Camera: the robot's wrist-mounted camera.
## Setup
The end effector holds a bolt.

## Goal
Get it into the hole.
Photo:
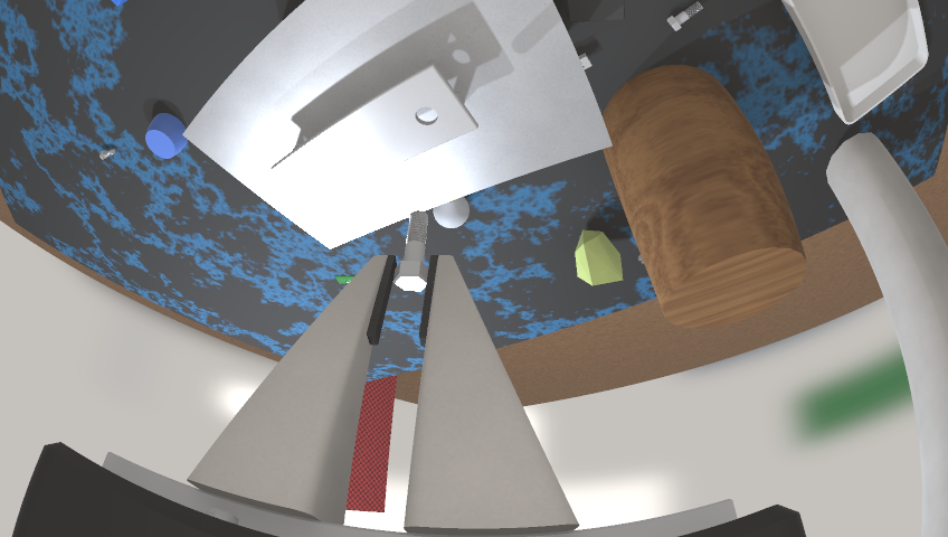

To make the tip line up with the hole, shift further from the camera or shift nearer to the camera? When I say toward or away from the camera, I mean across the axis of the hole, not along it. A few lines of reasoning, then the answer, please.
Tip at [419, 216], hole at [426, 116]
Gap along the axis ≈ 22.8 mm
Pushed straight in, it lands at [427, 167]
Its miss has a component of 49.8 px further from the camera
Scale that way ≈ 2.3 px/mm
Offset = 49.8 / 2.3 = 21.7 mm
Answer: Nearer
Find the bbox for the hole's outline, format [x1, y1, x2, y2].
[415, 107, 437, 125]
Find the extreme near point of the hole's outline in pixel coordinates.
[428, 107]
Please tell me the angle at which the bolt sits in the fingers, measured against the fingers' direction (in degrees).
17 degrees
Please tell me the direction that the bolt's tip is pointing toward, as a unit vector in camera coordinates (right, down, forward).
[0.01, -0.84, 0.54]
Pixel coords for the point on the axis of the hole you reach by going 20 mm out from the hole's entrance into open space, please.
[417, 157]
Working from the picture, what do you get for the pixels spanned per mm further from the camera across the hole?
2.6
